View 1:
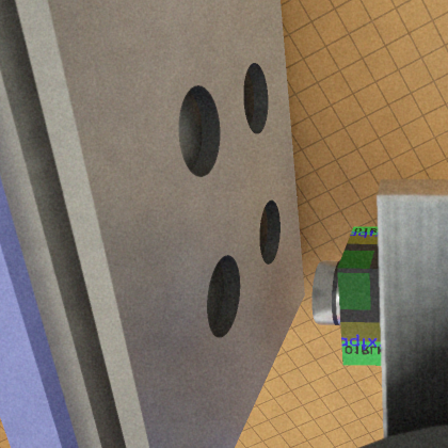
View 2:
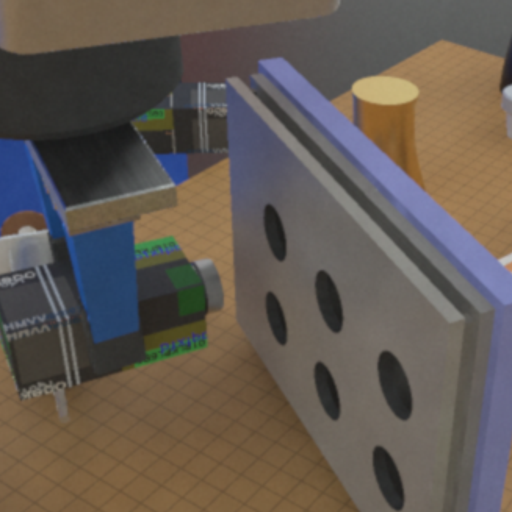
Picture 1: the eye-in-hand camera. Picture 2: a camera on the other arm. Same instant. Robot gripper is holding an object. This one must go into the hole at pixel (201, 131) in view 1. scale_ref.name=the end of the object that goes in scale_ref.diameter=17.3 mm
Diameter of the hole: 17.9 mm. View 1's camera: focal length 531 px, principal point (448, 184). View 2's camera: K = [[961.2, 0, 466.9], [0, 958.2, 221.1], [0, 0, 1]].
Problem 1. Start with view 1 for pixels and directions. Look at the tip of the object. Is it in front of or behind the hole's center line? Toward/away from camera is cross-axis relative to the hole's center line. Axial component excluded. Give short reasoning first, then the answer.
View 1: tip at (319, 292), hole at (201, 131)
View 2: tip at (214, 284), hole at (328, 301)
Let g be the gap along the axis, d the offset away from view 1's camera, and s the offset downward in view 1
s ≈ 36.0 mm
In view 1 it looks 28.3 mm out along the axis: 0.91 g + 0.41 d - 0.07 s = 28.3
In view 2 it looks -15.0 mm across the axis (down is positive): 0.42 d - 0.91 s = -15.0
Solving: g = 14.8 mm, d = 42.3 mm
=> behind
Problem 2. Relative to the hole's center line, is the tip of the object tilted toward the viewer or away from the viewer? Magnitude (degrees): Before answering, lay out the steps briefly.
If it were straight, the object would be seen about 77° from end-on
It's seen about 77° from end-on
Its rear end leans 77 - 77 = 0°
=> 0°
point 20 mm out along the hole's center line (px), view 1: (303, 133)
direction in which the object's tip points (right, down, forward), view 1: [-1.00, -0.02, -0.01]
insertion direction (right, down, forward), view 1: [-1.00, -0.02, -0.01]
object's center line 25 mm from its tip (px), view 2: (134, 304)
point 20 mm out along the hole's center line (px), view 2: (259, 321)
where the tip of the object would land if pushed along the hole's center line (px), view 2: (259, 272)
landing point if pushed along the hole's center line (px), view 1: (264, 291)
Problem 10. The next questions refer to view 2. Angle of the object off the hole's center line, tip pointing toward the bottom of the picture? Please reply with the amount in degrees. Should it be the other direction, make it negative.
0
